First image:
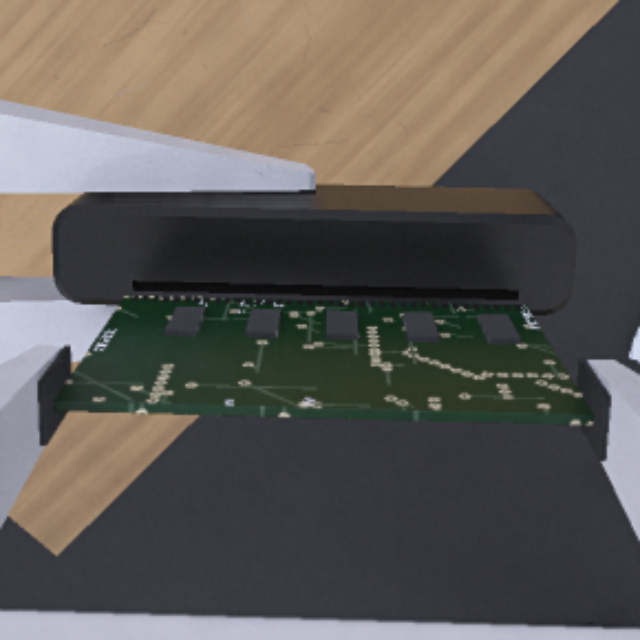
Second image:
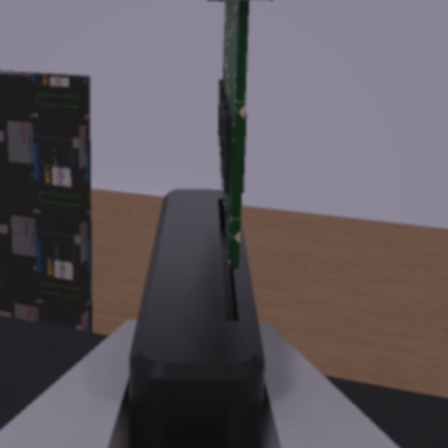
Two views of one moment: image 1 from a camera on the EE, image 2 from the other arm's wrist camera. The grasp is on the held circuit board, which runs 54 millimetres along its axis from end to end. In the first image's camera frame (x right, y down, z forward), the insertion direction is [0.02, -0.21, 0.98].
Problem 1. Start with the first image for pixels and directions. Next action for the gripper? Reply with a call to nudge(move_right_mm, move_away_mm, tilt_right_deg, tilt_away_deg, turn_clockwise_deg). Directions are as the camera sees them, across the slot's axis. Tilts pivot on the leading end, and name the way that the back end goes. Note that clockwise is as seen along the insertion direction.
nudge(0.0, 0.0, 0, 0, 0)
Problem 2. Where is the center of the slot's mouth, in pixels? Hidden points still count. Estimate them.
(325, 290)
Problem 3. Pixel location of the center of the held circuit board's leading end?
(325, 303)
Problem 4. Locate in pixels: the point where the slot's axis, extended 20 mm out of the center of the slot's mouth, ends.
(324, 320)
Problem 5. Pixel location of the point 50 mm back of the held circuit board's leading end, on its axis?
(322, 401)
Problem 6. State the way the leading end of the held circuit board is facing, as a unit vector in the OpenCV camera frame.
[0.02, -0.21, 0.98]
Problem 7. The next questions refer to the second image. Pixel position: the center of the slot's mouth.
(225, 245)
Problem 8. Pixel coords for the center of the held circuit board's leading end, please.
(227, 204)
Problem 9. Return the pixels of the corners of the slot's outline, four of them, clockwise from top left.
(217, 199), (225, 199), (238, 318), (225, 318)
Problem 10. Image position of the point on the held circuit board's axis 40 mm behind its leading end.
(233, 16)
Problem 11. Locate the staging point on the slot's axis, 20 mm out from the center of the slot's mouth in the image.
(228, 157)
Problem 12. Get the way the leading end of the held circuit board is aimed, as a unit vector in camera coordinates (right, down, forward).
[-0.02, 0.96, 0.28]
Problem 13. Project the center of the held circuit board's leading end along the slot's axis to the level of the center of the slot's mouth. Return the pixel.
(225, 245)
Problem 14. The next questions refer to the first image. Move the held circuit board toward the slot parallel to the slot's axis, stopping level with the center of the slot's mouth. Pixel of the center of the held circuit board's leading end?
(325, 290)
